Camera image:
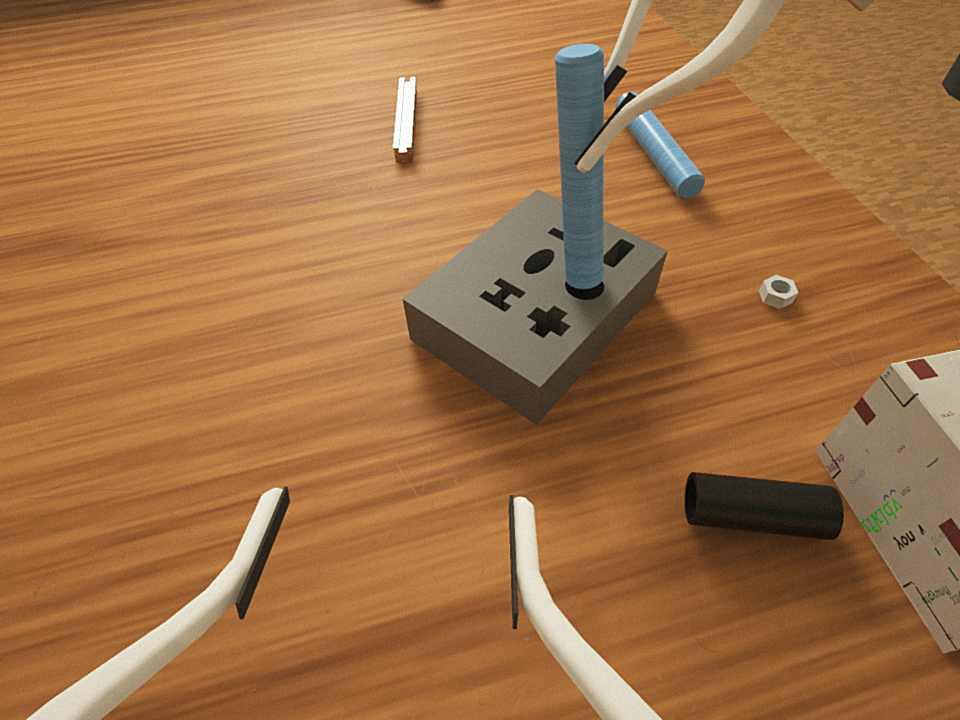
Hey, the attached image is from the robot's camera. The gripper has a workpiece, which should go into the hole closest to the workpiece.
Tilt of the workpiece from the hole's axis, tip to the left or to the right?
right
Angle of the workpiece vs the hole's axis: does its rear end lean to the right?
no
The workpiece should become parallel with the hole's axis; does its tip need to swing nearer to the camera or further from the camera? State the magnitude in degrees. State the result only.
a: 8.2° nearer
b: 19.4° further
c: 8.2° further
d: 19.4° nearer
c
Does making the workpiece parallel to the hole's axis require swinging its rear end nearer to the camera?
yes
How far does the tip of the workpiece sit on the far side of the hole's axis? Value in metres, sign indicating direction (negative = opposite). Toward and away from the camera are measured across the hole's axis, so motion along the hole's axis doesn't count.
0.0017
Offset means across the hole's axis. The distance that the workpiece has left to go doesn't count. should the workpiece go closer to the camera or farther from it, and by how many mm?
closer to the camera, 1.7 mm
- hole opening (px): (584, 285)
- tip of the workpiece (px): (584, 280)
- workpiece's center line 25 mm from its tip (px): (583, 225)
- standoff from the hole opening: 0.0014 m
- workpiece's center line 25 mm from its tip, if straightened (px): (592, 231)
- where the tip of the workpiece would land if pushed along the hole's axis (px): (584, 282)
